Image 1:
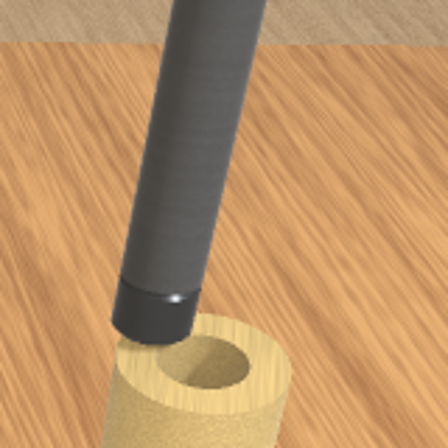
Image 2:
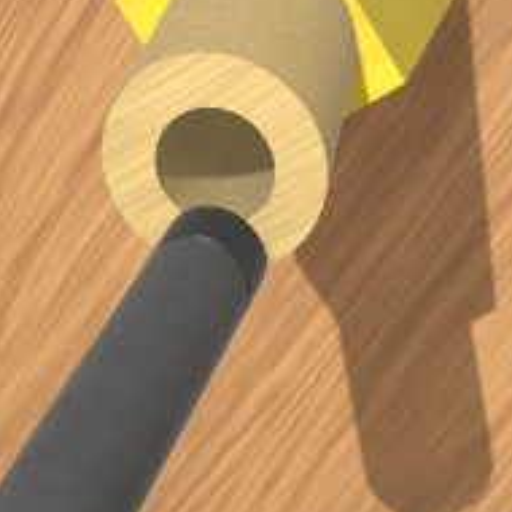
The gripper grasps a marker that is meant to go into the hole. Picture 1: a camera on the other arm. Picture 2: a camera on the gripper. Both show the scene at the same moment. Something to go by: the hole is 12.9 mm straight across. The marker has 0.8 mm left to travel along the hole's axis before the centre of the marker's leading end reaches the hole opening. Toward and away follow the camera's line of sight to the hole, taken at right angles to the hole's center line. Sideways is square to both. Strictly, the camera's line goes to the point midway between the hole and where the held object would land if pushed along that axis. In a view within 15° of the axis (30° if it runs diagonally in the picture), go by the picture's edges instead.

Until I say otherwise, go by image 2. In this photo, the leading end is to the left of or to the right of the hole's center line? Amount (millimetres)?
3.2 mm right

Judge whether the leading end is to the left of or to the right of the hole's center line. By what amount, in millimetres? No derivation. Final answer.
3.2 mm right

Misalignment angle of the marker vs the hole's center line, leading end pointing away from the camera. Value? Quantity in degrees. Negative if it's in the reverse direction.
-4.6

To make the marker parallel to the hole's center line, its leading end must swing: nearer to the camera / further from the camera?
Further

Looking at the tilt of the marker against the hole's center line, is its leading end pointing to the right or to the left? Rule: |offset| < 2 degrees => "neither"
Right

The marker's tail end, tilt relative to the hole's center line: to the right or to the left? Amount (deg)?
6.0 degrees left

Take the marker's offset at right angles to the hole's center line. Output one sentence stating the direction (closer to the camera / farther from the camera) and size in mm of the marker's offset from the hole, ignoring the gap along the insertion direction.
The marker is 8.6 mm farther from the camera.

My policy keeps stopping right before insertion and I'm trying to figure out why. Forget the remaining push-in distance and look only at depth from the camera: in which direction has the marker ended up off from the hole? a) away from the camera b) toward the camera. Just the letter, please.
a
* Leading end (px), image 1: (149, 330)
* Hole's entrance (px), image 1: (202, 361)
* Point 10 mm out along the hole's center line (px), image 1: (213, 304)
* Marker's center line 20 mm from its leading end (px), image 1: (176, 205)
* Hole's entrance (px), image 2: (215, 167)
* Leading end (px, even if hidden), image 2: (218, 251)
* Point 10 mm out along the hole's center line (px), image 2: (201, 203)
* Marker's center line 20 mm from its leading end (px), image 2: (166, 338)
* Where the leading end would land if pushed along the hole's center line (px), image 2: (219, 248)
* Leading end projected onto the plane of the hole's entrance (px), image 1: (149, 334)

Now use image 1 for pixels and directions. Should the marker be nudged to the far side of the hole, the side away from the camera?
No

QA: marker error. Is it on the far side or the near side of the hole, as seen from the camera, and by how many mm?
Far side, 4.7 mm
